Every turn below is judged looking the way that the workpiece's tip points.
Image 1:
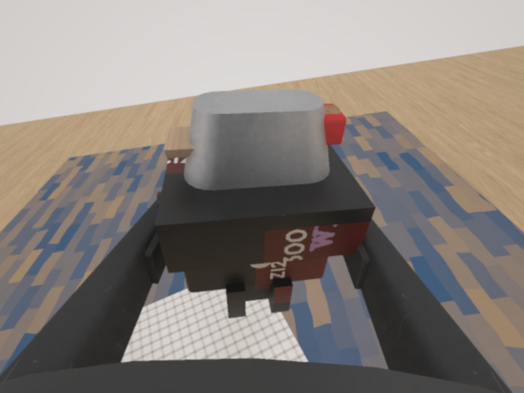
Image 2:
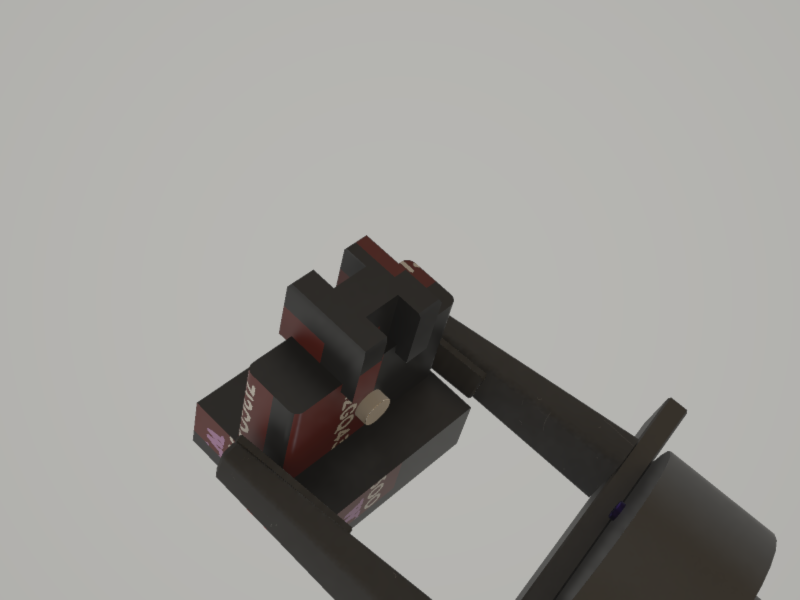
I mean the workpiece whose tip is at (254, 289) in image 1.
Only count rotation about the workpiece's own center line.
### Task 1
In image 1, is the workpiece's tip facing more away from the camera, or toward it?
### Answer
Away
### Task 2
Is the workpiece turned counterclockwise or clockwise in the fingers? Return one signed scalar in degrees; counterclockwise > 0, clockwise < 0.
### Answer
9
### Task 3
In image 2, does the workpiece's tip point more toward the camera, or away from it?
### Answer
Toward
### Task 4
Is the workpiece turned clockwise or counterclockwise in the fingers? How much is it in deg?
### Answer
Counterclockwise, 9 deg
